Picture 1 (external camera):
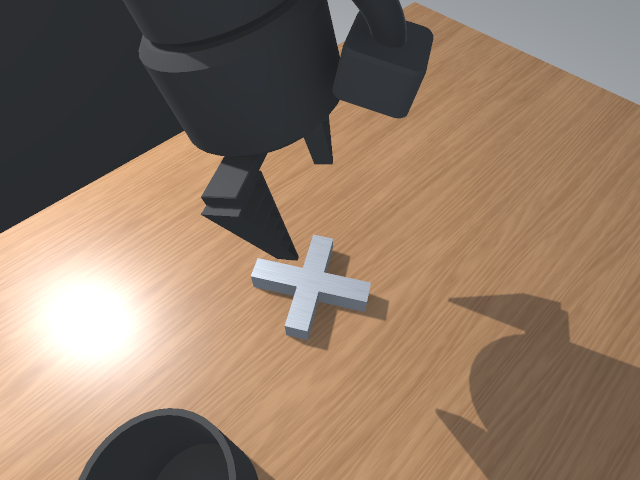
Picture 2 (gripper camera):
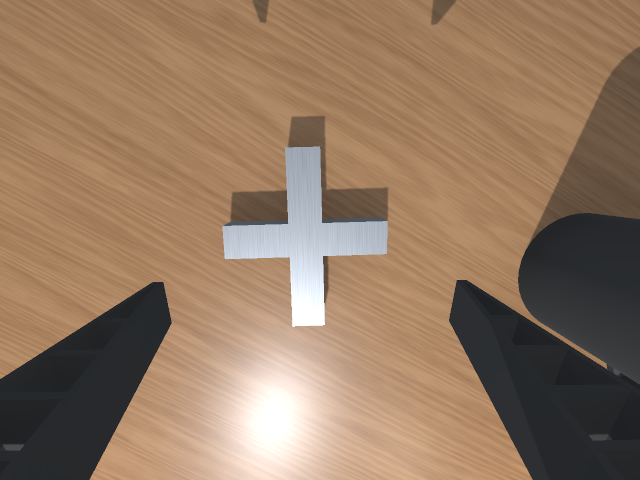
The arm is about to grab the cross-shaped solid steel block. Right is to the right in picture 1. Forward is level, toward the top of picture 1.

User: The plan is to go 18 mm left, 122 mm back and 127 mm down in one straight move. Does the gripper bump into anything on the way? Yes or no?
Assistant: Yes
